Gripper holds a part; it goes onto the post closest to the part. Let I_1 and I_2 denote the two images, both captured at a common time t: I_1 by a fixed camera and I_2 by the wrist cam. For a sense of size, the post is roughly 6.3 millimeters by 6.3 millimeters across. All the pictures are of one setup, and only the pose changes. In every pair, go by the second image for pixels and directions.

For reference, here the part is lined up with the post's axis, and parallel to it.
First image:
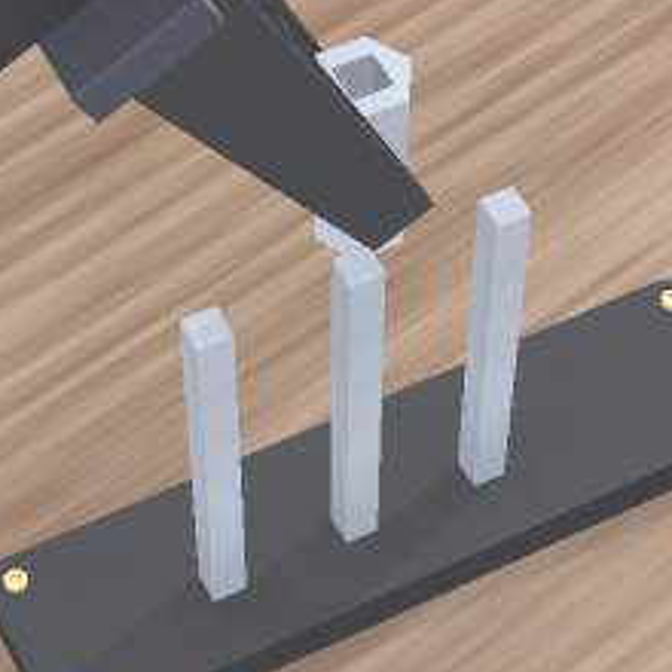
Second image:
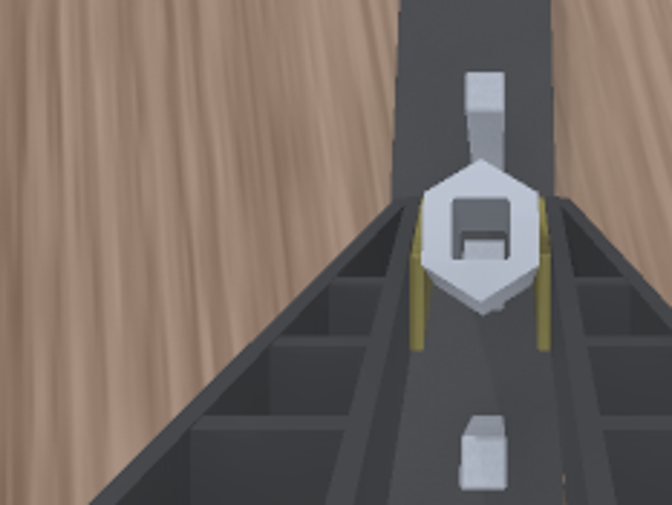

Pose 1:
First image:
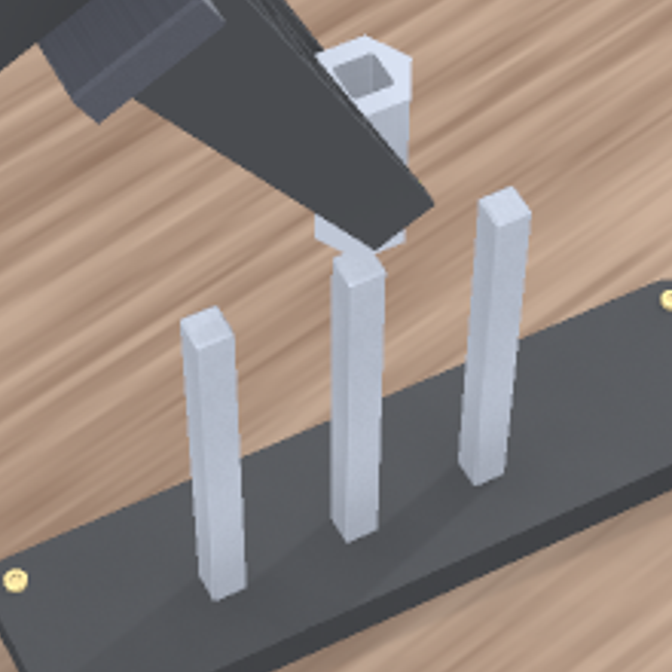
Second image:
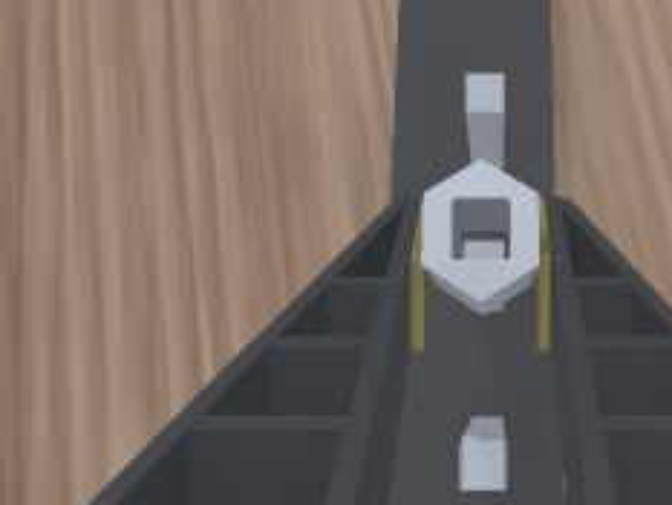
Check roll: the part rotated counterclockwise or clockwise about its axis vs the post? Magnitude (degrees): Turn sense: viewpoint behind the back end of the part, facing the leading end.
0 deg
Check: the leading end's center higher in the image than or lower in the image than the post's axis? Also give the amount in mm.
Higher, 0.1 mm

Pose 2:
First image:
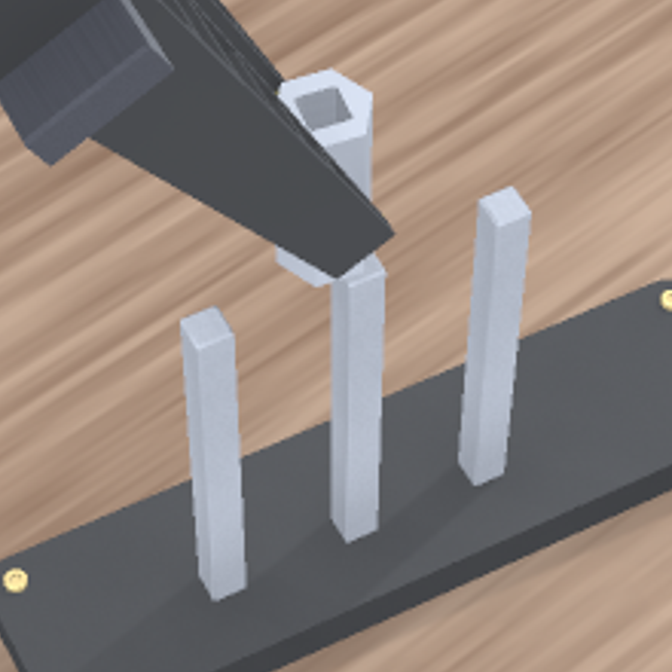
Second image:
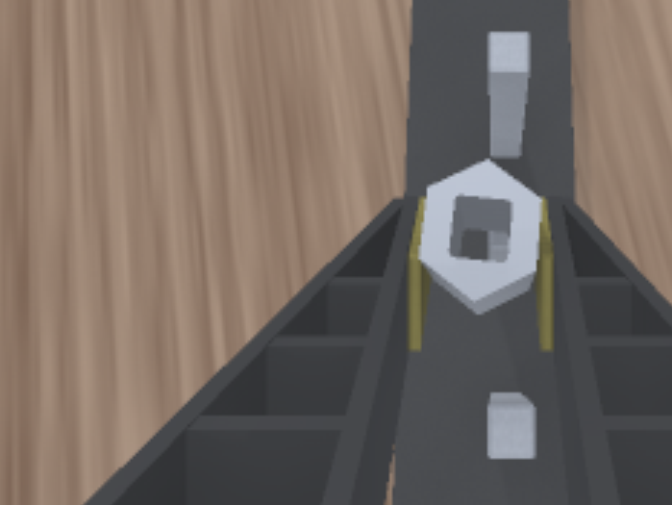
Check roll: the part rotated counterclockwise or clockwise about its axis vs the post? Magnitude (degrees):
Clockwise, 6 deg
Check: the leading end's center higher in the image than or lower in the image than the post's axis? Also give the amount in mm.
Lower, 4.2 mm

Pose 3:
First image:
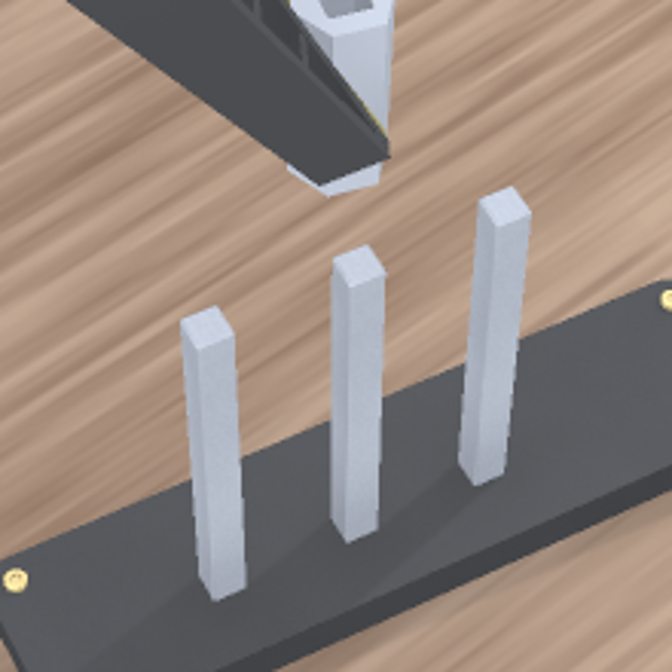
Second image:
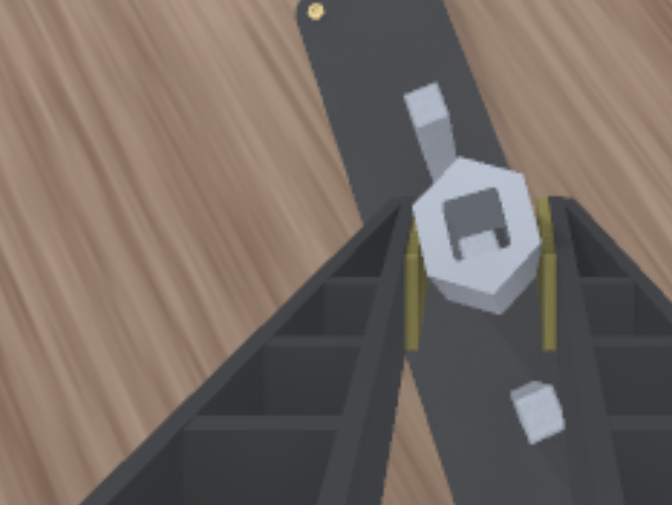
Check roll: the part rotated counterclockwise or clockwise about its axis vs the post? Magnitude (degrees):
Clockwise, 7 deg
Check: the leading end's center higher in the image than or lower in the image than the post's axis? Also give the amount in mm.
Lower, 3.7 mm
